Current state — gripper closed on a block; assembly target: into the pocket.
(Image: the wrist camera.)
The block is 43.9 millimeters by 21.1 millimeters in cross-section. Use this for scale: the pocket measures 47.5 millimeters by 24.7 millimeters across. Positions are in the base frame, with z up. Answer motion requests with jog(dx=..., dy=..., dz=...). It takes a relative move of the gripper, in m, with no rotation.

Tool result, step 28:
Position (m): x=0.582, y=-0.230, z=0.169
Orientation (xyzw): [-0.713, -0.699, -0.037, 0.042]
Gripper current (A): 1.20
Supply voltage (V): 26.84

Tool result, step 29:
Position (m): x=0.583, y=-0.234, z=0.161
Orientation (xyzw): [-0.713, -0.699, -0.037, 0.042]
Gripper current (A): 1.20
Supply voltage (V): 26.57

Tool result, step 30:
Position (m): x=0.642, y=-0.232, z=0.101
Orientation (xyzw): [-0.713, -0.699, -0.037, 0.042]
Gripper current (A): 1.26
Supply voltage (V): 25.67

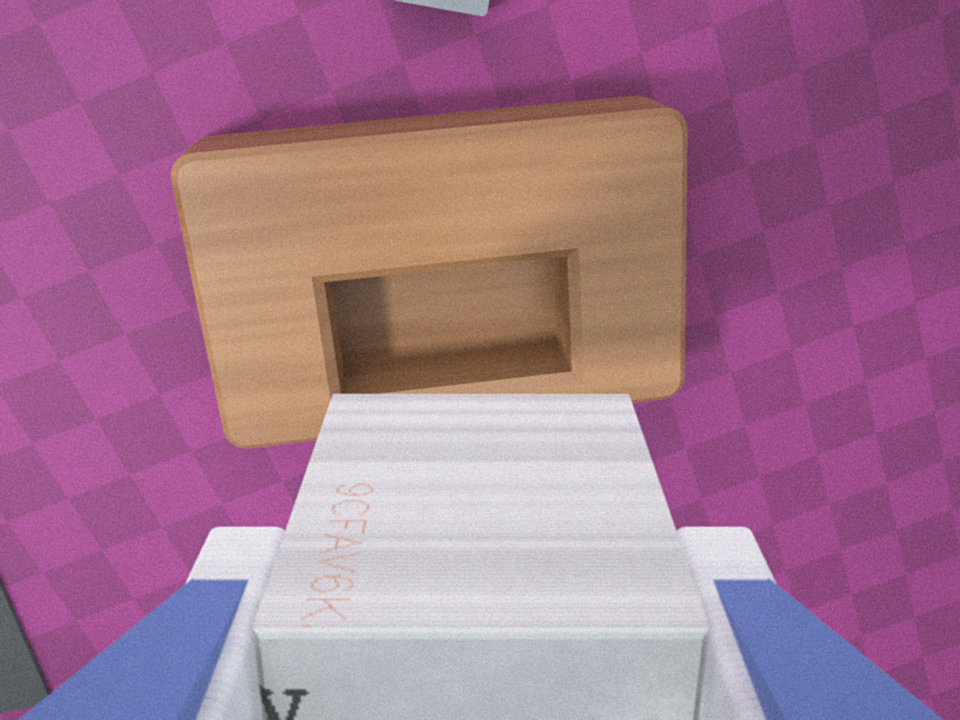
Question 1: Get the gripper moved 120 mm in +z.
jog(dx=0.000, dy=0.000, dz=0.120)
